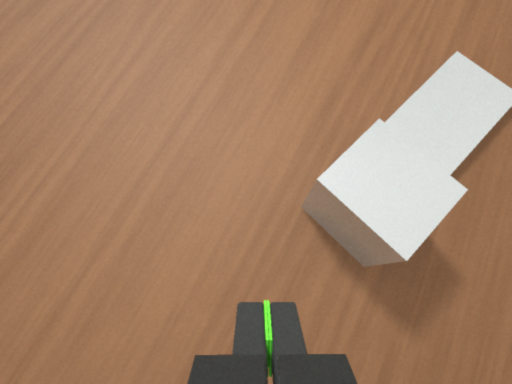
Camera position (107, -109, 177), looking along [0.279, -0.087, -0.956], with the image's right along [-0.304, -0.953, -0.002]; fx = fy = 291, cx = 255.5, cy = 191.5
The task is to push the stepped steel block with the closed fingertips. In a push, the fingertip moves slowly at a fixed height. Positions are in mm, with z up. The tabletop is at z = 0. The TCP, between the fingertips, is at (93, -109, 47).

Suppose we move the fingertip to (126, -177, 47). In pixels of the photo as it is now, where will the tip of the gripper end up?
(382, 194)

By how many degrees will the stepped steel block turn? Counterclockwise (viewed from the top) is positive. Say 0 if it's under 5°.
0

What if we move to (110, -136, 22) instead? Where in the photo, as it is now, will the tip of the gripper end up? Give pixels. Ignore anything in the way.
(304, 260)

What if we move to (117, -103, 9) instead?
(241, 266)

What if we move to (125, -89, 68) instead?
(188, 251)

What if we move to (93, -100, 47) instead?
(246, 323)

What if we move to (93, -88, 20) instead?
(225, 323)

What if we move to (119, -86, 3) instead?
(211, 274)
